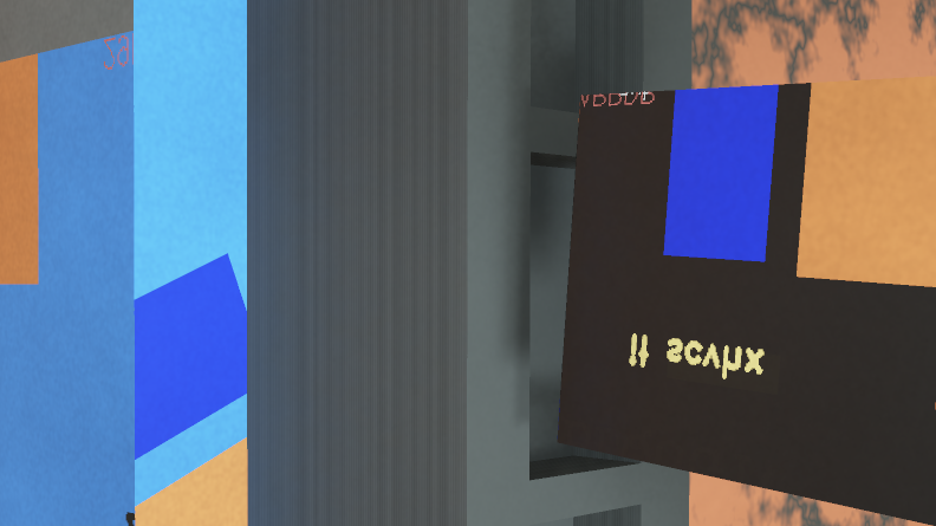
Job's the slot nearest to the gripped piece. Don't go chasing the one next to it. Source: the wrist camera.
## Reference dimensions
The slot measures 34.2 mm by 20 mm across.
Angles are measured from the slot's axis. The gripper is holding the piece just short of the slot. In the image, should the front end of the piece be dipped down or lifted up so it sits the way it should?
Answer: down
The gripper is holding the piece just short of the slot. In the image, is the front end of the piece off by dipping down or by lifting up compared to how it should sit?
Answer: up
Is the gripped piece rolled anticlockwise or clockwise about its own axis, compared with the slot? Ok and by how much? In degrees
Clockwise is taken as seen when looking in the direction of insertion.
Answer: 1° clockwise
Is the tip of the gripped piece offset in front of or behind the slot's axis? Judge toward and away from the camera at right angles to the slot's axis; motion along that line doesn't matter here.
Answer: In front
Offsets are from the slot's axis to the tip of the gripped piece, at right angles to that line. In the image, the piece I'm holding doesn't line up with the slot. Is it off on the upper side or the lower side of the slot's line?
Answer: upper
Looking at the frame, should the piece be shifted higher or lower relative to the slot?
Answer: Lower
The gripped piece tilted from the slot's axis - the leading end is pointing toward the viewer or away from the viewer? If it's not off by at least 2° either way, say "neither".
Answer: Away
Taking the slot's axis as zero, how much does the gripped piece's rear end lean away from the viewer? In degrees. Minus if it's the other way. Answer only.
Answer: -6
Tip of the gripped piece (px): (629, 272)
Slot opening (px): (588, 315)
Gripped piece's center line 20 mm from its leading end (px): (800, 286)
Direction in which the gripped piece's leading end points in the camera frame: [-0.62, -0.09, 0.78]
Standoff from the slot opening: 0.009 m
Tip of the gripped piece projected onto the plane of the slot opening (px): (554, 272)
